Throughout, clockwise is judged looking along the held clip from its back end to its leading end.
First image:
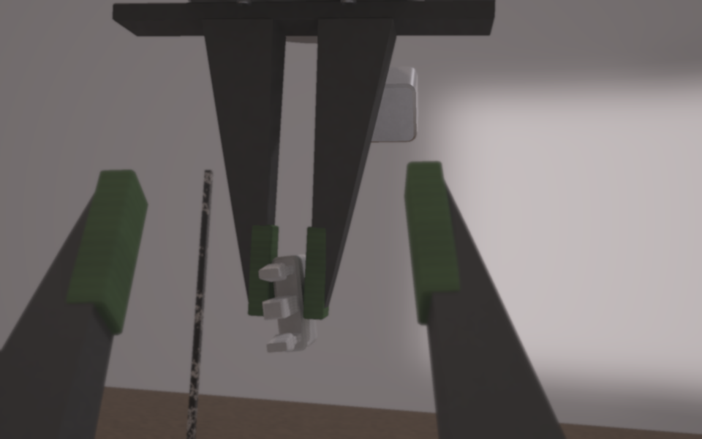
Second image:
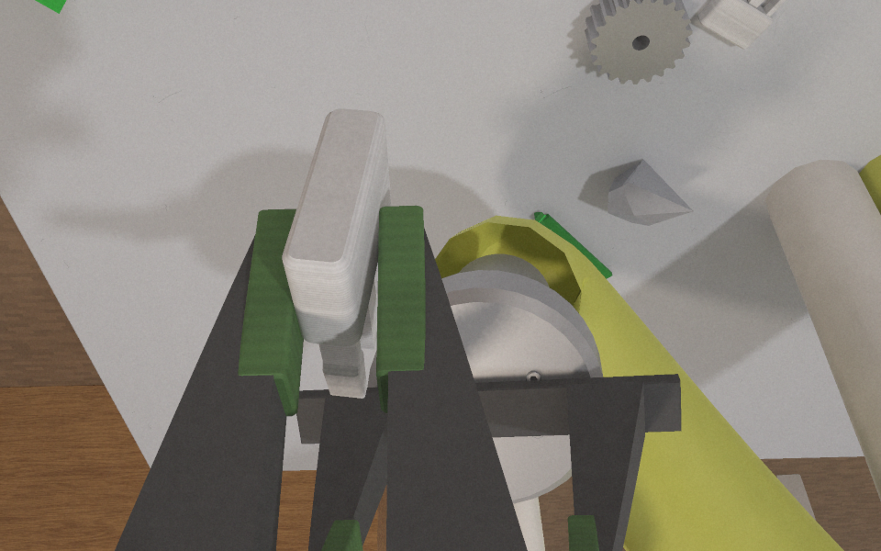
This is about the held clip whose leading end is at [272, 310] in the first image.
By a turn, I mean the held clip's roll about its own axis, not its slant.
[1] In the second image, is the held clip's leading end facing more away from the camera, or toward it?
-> away
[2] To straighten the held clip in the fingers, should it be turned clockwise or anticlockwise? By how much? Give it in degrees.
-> anticlockwise, 9°
